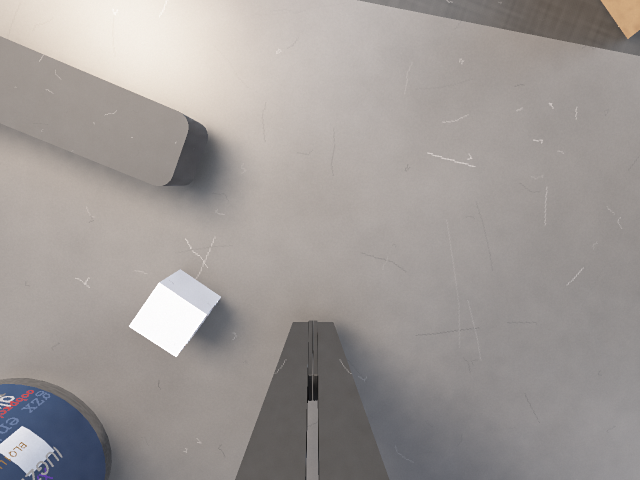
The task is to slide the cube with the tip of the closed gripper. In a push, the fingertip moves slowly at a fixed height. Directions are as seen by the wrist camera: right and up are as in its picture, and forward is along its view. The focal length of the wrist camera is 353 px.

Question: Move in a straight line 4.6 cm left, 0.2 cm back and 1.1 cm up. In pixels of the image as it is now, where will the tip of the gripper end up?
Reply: (200, 307)

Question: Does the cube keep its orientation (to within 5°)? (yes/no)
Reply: no
